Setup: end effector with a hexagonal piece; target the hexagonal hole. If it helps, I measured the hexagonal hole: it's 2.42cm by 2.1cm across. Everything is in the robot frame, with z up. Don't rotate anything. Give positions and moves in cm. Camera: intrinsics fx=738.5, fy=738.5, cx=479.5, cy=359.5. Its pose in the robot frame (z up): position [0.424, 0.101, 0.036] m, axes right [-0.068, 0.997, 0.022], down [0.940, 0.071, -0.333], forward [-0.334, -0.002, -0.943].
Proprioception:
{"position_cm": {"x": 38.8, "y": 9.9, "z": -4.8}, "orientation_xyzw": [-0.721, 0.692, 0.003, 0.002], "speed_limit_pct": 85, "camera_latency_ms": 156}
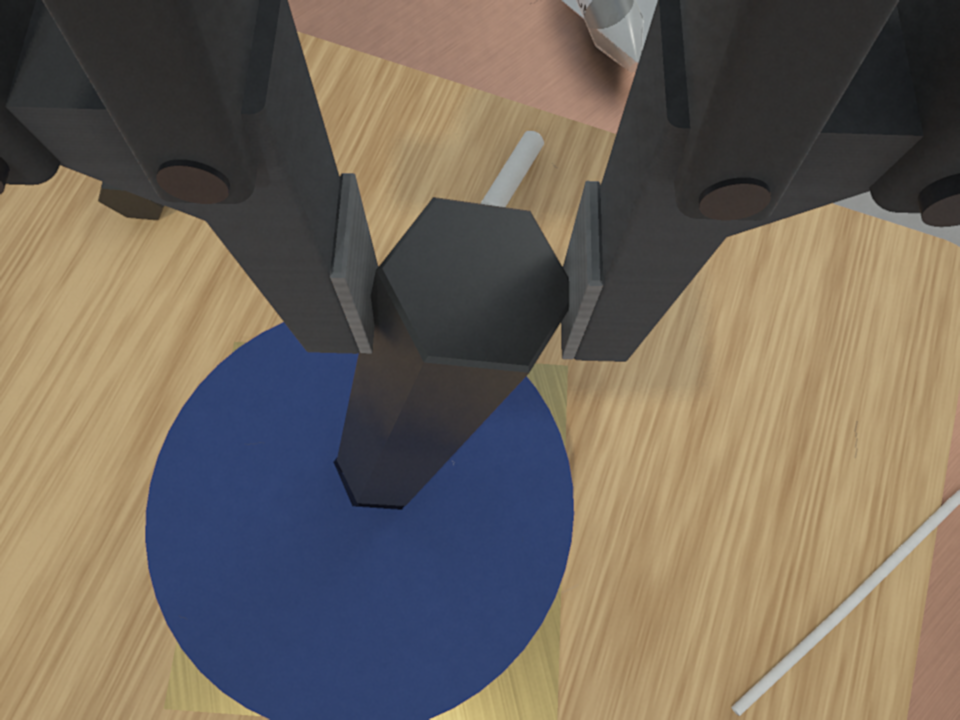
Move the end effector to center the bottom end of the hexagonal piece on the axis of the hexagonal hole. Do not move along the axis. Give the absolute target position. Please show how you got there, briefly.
Now at {"x": 38.8, "y": 9.9, "z": -4.8}
Move by {"x": 0.0, "y": -0.1, "z": 0.0}
x: 38.8 + 0.0 = 38.8
y: 9.9 - 0.1 = 9.8
z: -4.8 + 0.0 = -4.8
Answer: {"x": 38.8, "y": 9.8, "z": -4.8}
